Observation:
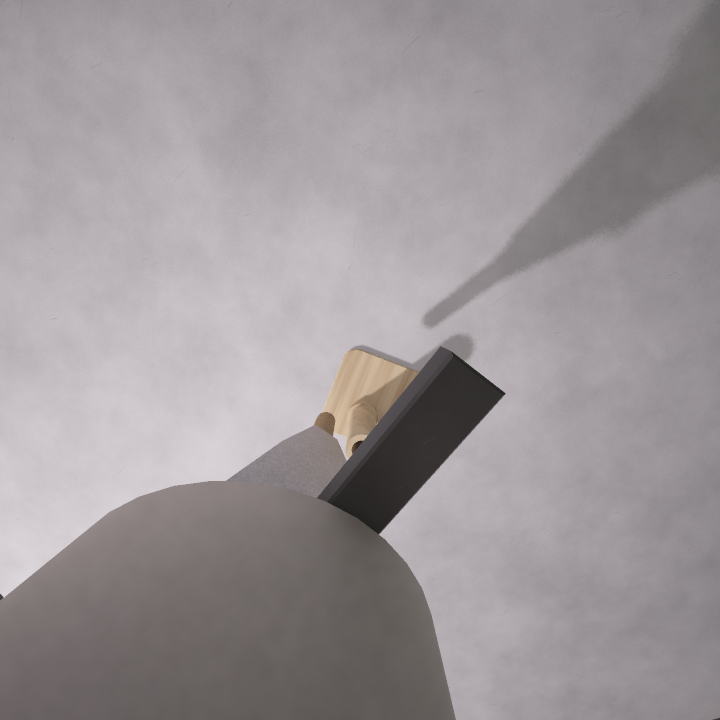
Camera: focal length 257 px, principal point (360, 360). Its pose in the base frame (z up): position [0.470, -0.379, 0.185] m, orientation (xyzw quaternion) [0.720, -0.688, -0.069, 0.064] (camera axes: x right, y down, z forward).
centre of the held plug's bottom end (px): (325, 420)
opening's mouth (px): (362, 450)
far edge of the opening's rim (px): (360, 459)
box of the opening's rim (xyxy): [351, 440, 372, 459]
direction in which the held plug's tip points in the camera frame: [0.00, -0.20, 0.98]
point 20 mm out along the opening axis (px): (362, 471)
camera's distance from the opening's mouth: 15.3 cm
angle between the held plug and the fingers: 0.0 deg
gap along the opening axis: 0.2 mm
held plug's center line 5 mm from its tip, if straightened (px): (324, 424)
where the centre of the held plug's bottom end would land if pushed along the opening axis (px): (325, 420)
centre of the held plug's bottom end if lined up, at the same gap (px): (362, 450)
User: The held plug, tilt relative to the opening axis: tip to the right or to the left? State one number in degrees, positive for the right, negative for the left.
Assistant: -0.7
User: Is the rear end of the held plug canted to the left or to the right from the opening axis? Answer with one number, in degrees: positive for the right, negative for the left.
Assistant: 0.7
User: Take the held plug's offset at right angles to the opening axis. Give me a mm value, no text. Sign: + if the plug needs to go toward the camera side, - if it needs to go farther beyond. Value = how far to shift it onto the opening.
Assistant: -14.4
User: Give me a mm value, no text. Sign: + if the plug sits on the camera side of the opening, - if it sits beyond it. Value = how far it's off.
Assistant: 14.4
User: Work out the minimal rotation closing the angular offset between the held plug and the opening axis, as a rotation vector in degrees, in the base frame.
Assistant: [-1, 1, 0]
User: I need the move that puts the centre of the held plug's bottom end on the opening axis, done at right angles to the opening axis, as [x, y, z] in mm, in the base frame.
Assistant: [-16.7, -20.7, 0.0]
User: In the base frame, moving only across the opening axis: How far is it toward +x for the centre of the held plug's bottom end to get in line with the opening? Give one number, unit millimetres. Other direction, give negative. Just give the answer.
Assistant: -16.7
